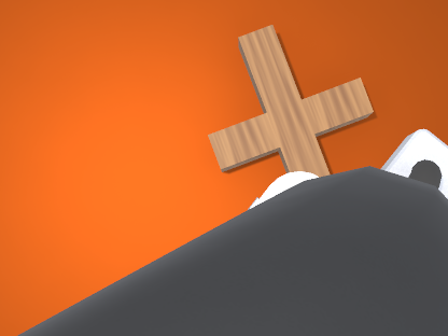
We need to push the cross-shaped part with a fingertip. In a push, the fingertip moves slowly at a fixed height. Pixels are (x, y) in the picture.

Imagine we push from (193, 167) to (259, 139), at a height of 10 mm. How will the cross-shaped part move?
It slides along with almost no turn.

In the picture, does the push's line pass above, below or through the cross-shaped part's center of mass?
Through it

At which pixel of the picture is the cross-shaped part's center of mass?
(289, 126)

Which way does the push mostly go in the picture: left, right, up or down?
right
